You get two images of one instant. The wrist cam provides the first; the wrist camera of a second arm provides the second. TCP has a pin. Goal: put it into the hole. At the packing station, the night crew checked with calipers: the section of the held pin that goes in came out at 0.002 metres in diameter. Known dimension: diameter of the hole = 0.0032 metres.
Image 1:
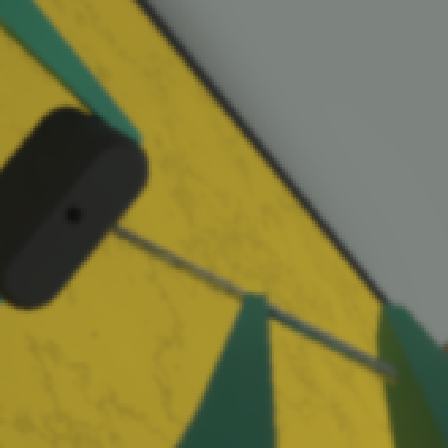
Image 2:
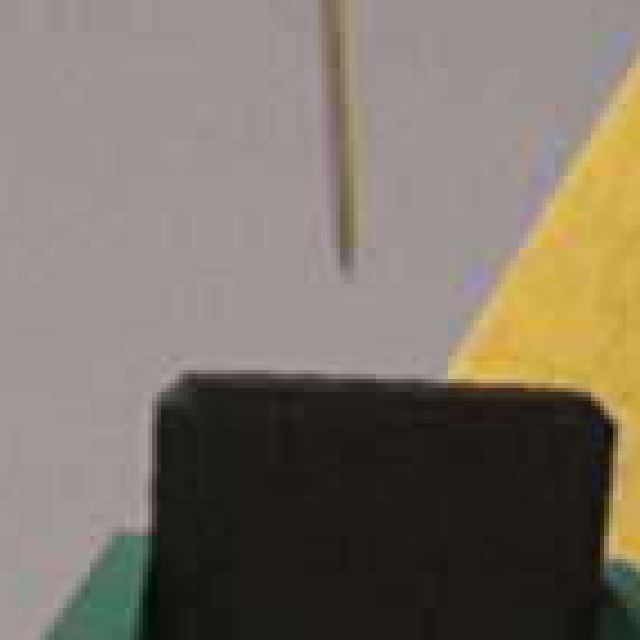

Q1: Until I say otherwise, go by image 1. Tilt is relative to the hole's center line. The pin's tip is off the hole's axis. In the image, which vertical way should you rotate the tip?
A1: Down
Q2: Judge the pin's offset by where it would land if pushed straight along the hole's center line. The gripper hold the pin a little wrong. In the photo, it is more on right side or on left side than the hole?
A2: Right side
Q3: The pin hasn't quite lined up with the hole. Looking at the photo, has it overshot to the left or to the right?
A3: It has overshot to the right.
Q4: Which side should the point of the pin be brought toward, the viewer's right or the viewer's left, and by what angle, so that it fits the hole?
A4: The viewer's right, 12°
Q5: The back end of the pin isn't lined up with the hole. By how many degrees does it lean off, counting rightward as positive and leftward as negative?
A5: +12°
